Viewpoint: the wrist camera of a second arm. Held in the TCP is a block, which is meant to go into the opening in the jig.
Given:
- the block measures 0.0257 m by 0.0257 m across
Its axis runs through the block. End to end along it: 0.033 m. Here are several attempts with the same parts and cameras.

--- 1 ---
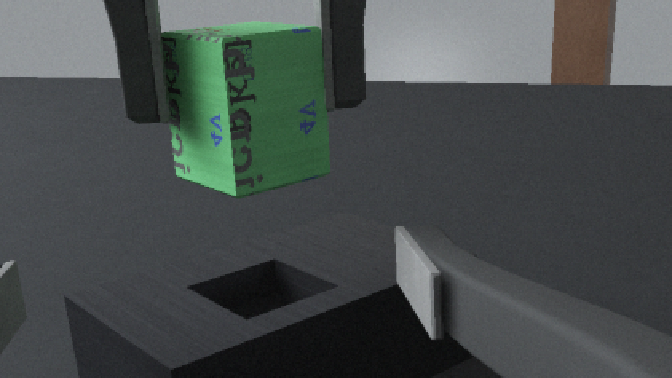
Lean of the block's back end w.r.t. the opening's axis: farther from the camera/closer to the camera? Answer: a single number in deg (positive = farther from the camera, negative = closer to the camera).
0

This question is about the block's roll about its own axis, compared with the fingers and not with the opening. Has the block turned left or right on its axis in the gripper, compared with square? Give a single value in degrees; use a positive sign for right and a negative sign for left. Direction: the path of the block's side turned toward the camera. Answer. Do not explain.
+31

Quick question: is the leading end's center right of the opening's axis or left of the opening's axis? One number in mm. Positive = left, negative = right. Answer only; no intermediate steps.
-0.1
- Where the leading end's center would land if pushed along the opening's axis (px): [262, 286]
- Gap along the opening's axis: 27.4 mm

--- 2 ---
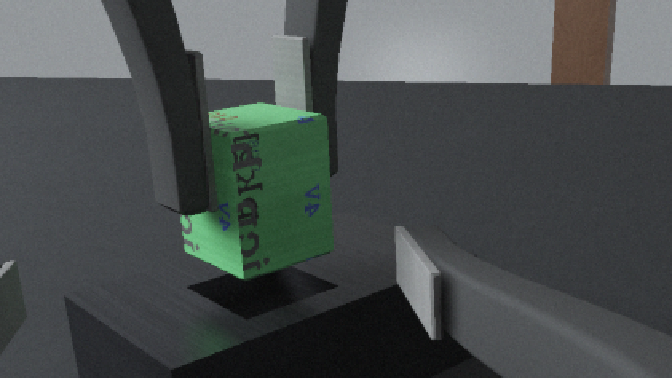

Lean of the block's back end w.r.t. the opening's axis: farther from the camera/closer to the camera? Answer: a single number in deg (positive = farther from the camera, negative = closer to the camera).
0

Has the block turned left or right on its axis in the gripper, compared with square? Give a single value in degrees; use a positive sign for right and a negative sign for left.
0

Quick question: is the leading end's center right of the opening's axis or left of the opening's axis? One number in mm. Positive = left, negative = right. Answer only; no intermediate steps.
0.0
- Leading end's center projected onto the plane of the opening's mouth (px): [261, 286]
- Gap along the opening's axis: 8.5 mm

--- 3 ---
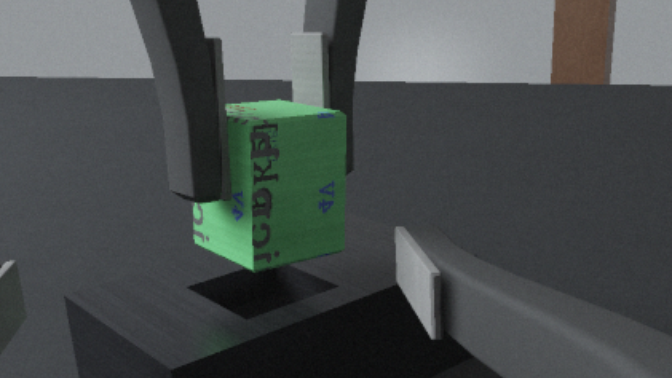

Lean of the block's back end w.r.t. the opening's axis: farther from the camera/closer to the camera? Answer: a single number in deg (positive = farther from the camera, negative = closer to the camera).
+2

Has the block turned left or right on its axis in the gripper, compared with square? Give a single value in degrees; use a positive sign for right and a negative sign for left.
0

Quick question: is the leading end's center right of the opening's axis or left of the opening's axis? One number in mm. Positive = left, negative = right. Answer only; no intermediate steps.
-2.4
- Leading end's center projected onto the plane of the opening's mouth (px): [271, 287]
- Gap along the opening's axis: 9.8 mm

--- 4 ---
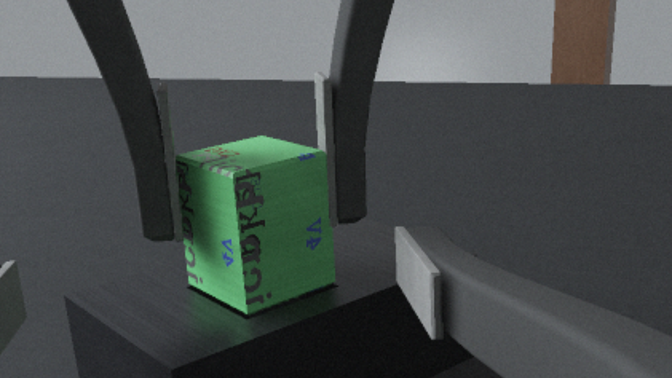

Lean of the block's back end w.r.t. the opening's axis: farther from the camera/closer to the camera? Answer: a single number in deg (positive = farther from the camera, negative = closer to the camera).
0

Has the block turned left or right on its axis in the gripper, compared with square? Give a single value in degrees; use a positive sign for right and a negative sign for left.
+30

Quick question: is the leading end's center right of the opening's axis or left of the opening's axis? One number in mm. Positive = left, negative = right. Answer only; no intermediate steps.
0.0
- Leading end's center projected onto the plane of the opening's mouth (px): [262, 286]
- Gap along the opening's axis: 0.3 mm

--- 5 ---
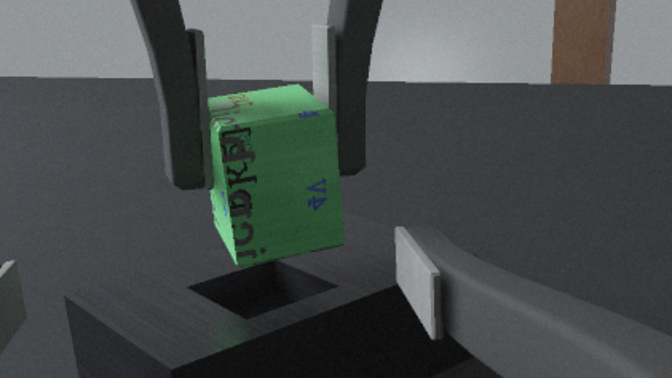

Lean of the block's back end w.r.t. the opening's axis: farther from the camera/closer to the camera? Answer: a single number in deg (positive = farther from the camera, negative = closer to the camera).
-5

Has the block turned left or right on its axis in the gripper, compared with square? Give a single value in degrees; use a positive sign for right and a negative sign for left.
0

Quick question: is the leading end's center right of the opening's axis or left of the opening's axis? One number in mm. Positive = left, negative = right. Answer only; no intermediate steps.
-4.8
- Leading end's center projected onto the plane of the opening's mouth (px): [281, 280]
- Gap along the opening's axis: 11.2 mm

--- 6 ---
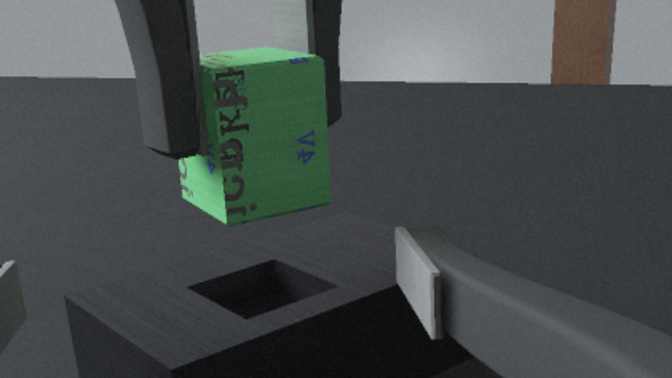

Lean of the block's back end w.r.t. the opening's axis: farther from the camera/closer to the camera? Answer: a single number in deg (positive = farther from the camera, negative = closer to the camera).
0

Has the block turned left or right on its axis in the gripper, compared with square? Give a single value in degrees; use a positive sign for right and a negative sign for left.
-9

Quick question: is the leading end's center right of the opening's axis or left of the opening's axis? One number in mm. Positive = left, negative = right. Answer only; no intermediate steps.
-0.2
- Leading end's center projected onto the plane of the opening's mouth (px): [263, 289]
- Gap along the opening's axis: 21.8 mm

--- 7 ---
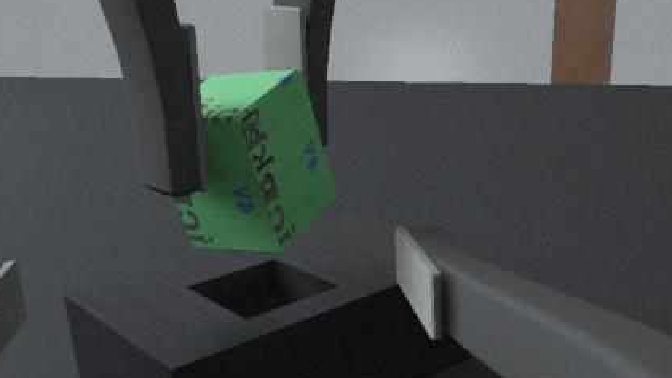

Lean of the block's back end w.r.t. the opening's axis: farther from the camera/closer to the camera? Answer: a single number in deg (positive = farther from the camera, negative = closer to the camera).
-8

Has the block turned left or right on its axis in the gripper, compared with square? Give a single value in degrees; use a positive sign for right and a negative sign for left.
+10

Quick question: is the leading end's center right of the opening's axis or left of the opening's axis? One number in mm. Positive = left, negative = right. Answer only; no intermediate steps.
-2.5
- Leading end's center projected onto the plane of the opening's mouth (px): [271, 284]
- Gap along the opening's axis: 15.4 mm

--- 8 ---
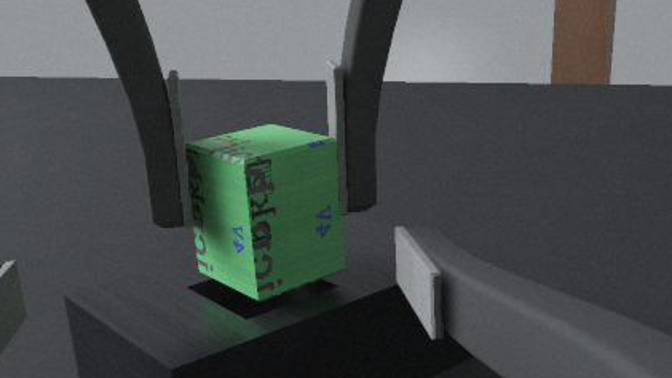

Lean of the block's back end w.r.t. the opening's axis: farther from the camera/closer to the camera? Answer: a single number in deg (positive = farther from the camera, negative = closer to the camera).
-1

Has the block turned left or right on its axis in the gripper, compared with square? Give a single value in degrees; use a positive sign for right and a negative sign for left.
+30

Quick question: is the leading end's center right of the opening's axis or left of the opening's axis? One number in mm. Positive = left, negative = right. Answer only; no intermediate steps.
-2.7
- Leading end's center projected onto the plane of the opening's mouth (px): [272, 282]
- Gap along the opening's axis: 2.6 mm
